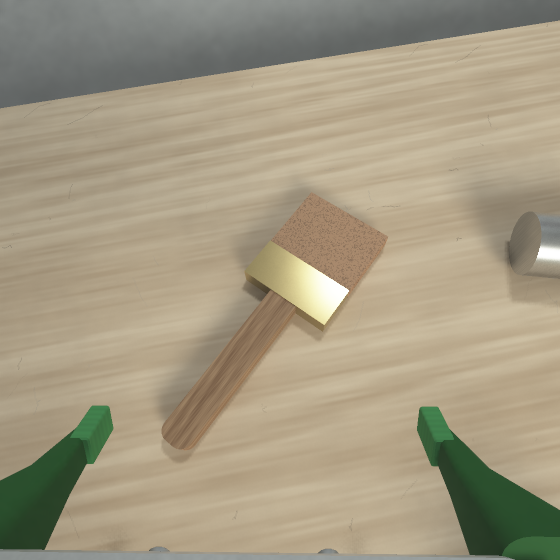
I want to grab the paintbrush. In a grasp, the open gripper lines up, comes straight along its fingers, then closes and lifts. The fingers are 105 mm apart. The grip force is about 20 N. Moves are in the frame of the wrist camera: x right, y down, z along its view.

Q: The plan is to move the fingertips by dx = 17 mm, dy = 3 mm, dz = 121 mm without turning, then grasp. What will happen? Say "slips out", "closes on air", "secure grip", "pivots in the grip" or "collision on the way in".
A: collision on the way in

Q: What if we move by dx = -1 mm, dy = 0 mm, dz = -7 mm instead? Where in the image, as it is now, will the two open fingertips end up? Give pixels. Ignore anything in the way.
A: [102, 423] and [422, 425]

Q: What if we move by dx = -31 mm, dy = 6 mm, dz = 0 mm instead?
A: [24, 433] and [327, 435]

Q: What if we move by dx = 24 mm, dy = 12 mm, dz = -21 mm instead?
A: [164, 481] and [524, 484]

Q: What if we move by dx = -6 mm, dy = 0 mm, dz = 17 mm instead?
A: [114, 403] and [387, 403]
